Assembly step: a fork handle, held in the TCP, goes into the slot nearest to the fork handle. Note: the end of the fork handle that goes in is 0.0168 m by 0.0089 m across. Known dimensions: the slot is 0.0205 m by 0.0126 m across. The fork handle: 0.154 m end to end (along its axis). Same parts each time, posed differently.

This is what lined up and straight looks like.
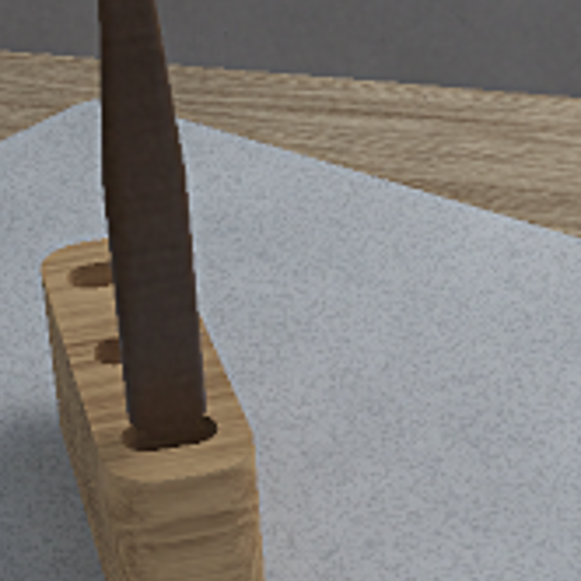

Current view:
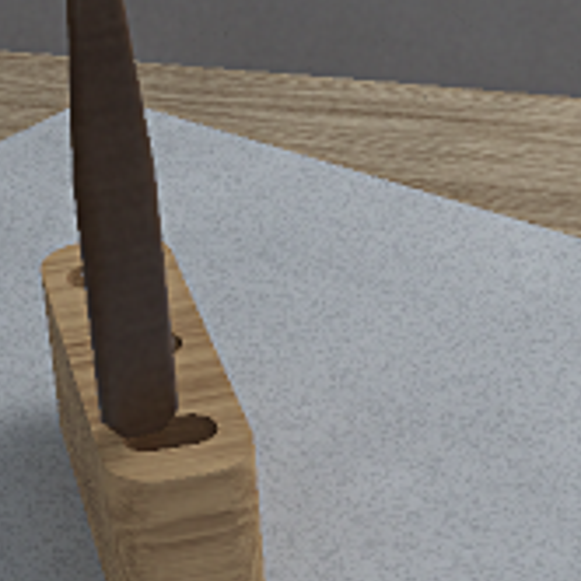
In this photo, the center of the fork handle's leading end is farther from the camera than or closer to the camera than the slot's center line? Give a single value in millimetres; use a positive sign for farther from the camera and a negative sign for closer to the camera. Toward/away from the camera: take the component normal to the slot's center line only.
-0.8

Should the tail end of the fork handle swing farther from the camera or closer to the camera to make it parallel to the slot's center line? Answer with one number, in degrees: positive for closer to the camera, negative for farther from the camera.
2

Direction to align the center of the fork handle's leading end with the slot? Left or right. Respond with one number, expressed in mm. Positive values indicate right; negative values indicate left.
5.7

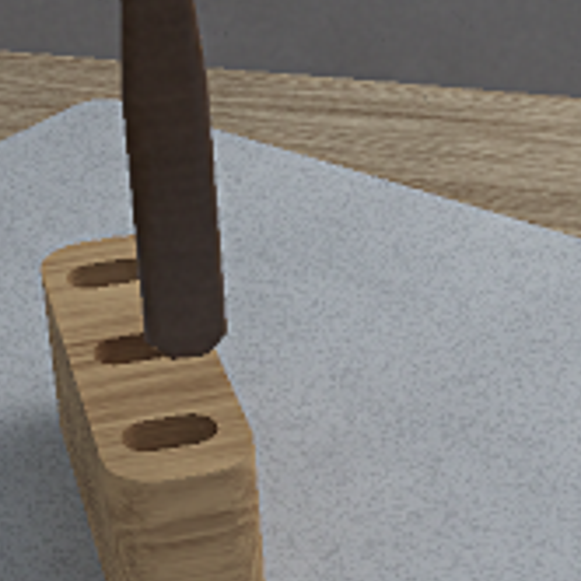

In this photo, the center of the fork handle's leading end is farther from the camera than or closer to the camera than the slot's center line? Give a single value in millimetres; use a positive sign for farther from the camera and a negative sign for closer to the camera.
-3.4

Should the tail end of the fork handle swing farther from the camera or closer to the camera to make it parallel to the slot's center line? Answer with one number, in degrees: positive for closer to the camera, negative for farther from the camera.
0

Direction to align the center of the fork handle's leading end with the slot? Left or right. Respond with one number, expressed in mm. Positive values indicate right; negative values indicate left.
-5.4

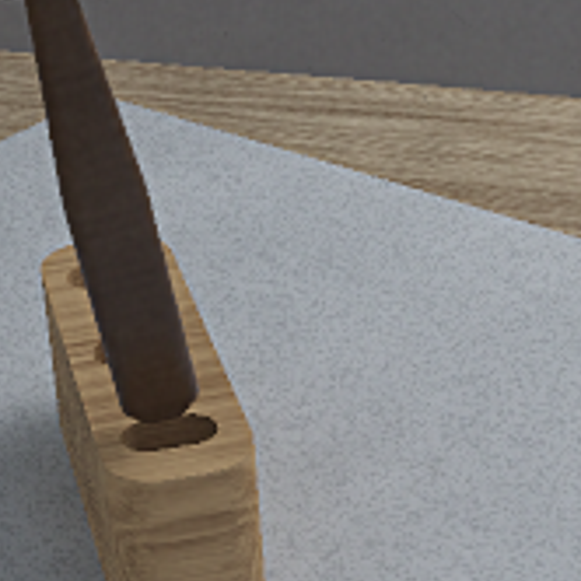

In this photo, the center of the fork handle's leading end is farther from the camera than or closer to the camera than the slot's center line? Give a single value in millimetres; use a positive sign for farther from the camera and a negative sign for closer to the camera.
2.3

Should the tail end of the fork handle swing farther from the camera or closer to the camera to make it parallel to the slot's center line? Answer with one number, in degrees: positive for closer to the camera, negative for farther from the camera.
-11

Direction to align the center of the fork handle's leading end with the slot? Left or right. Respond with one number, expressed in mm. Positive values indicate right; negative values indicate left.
0.7

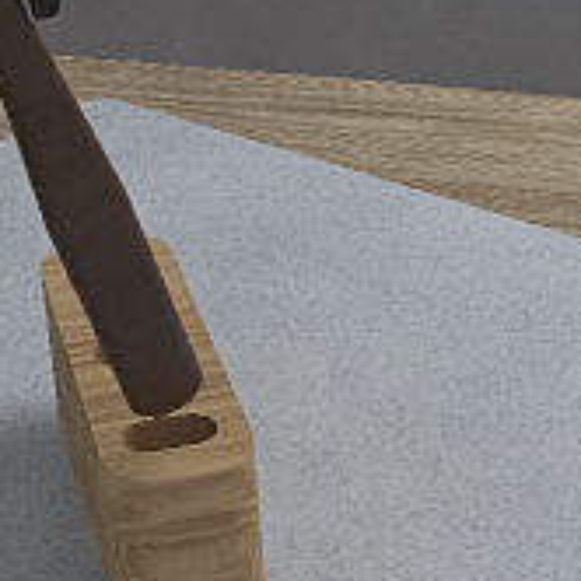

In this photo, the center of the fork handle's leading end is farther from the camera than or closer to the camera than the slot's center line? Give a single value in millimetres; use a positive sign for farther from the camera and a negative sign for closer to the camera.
-4.7

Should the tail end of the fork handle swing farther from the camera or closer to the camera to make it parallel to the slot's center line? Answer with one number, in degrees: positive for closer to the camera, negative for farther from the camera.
-18

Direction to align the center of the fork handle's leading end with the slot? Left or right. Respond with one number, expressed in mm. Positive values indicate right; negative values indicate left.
-1.1
